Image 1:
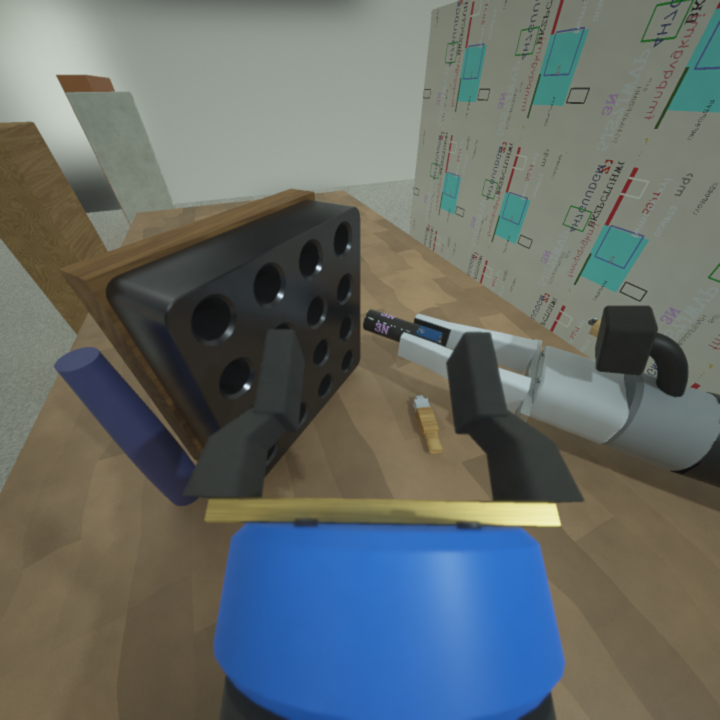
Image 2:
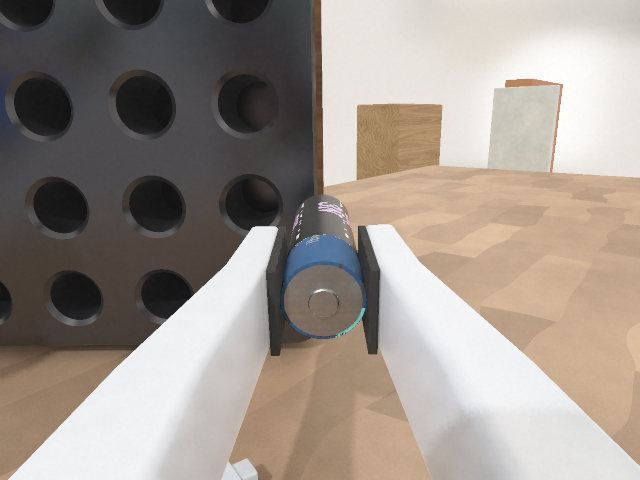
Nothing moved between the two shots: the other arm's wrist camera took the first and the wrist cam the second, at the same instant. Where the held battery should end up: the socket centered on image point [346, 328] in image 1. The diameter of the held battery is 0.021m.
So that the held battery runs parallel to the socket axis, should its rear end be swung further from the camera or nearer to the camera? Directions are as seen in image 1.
Nearer
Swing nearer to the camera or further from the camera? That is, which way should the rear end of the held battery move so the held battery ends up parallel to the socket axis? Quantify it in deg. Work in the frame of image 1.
Nearer, 2°
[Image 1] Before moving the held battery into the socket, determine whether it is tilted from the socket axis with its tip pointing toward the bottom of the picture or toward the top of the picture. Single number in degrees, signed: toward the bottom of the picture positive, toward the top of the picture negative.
-2
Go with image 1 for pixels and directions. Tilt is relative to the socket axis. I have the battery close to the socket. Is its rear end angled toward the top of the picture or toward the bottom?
Bottom
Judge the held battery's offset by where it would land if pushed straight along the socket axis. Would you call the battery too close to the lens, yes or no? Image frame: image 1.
No
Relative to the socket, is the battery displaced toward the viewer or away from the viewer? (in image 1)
Away from the viewer
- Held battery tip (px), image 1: [367, 319]
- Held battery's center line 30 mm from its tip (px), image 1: [396, 329]
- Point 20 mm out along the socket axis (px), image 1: [366, 335]
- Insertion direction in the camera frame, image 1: [-0.87, -0.33, 0.37]
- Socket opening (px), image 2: [251, 206]
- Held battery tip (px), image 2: [322, 220]
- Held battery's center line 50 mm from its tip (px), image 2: [322, 269]
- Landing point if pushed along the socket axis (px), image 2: [322, 217]
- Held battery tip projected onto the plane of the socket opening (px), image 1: [362, 317]
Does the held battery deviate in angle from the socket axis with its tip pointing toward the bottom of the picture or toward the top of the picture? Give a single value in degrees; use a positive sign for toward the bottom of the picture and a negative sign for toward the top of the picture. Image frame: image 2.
-3
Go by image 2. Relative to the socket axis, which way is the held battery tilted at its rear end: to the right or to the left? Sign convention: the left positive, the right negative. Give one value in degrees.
-1
